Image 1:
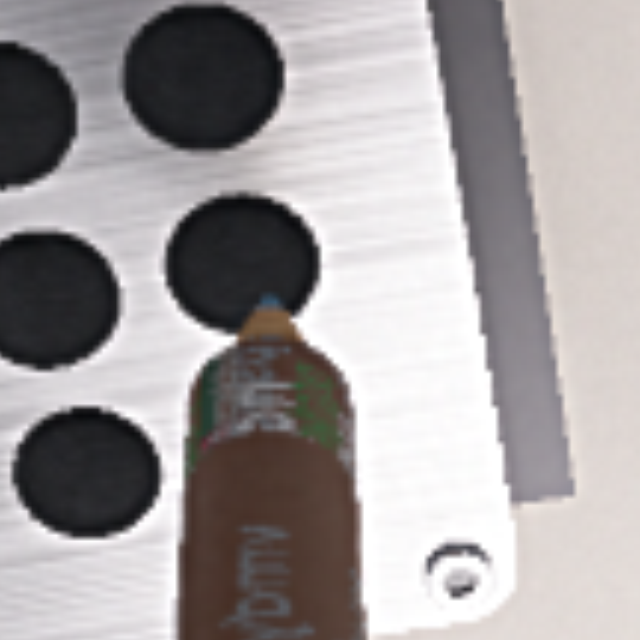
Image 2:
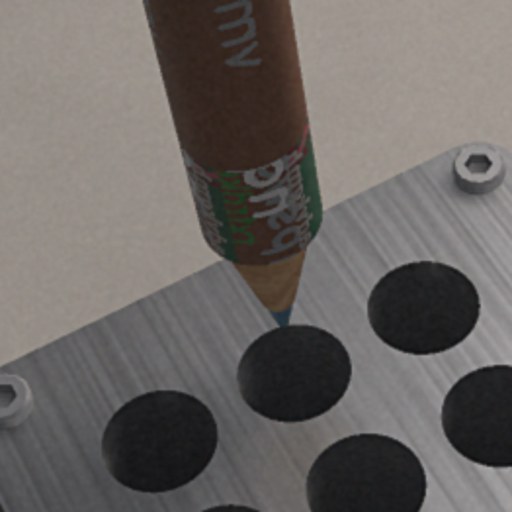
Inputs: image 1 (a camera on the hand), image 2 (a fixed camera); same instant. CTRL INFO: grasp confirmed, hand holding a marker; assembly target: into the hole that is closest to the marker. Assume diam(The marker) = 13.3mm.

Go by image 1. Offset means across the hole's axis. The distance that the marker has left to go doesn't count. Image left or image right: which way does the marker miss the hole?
Image right
